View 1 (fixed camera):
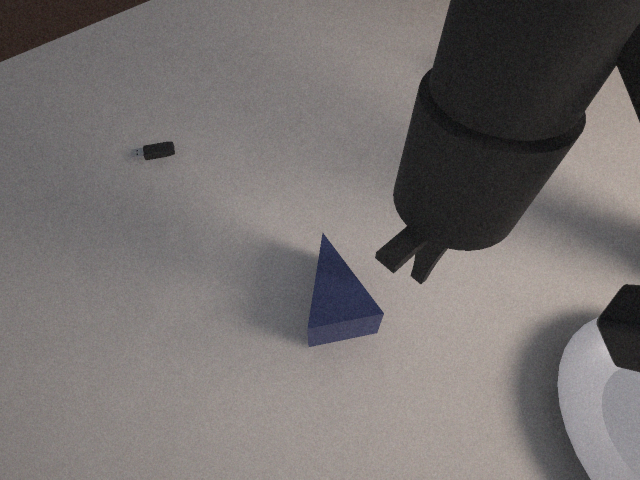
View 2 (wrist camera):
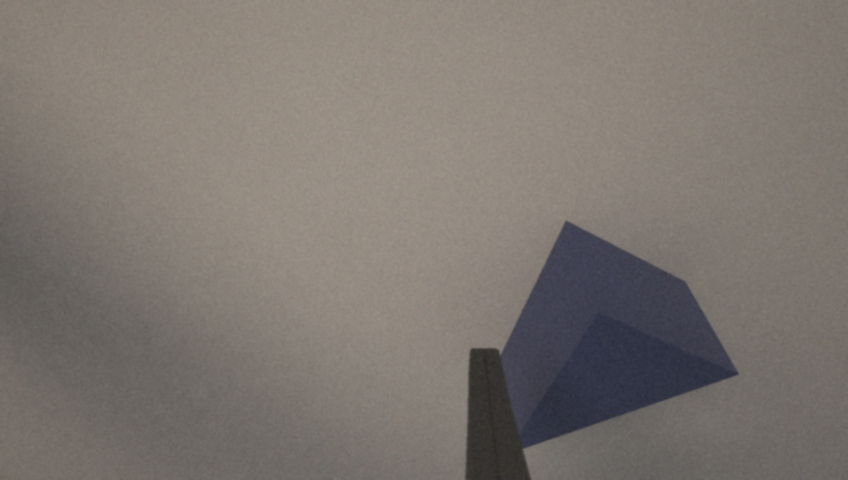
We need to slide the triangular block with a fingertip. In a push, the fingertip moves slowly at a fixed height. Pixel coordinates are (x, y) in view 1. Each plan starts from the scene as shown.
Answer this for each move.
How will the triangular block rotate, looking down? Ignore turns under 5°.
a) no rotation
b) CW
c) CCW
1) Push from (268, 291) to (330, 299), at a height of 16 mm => a
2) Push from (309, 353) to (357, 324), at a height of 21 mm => c
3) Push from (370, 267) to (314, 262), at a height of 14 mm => c
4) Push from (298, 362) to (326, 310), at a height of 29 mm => b
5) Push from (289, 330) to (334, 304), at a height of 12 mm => c
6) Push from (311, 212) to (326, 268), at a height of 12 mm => a
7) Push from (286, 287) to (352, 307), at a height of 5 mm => b
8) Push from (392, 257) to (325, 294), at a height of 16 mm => c
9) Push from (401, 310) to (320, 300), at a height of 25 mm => b
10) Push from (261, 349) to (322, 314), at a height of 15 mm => c
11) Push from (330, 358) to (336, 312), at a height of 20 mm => a
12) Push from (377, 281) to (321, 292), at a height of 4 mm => c
